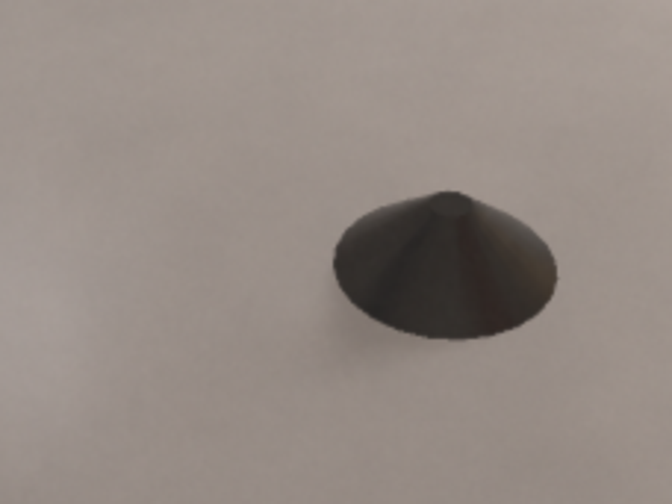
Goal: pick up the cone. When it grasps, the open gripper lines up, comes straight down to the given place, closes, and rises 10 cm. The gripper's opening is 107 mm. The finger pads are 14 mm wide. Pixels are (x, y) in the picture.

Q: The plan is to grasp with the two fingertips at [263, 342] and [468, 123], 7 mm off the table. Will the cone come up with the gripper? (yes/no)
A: no
